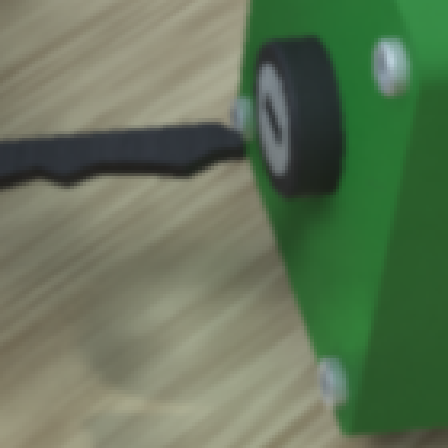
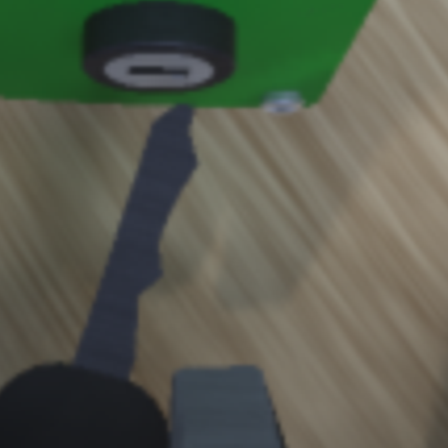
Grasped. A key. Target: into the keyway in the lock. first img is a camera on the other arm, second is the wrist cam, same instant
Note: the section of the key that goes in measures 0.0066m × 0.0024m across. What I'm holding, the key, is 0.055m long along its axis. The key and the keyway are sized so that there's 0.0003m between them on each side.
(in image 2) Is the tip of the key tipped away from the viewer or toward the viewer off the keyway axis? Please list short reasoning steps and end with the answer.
If it were straight, the key would be seen about 72° from end-on
It's seen about 85° from end-on
Its rear end leans 85 - 72 = 13° away from the viewer, so its tip points toward the viewer
So: toward
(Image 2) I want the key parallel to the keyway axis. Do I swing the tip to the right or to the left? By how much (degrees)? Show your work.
Tip at (187, 105)
30 mm back along its center line: (109, 344)
If it were straight, that would be at (182, 353)
The difference has a component of 73.9 px to the left
At about 9.05 px/mm, that's 73.9 / 9.05 = 8.2 mm
Its rear end leans asin(8.2 / 30) = 16° that way, so its tip points to the right
So: 16° left
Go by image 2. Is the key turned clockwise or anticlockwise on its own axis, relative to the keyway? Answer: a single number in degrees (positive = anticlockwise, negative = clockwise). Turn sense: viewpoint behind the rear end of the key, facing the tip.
1
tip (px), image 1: (244, 146)
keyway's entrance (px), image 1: (273, 119)
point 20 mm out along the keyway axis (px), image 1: (99, 136)
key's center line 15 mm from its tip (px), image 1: (112, 157)
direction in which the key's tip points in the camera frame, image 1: [0.95, -0.10, -0.29]
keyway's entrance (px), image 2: (158, 70)
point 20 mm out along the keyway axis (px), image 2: (154, 232)
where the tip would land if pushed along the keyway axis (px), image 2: (187, 72)
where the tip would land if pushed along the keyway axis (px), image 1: (280, 143)
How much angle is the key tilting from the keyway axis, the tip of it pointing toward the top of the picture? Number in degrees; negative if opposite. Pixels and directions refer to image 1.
-1
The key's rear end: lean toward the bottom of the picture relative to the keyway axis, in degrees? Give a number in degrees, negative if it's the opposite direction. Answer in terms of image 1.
-1
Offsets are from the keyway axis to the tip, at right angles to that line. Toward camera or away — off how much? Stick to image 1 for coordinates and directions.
2.1 mm toward the camera.
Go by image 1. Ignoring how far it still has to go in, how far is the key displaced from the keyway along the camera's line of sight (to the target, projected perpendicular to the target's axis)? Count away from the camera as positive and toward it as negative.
-2.1 mm
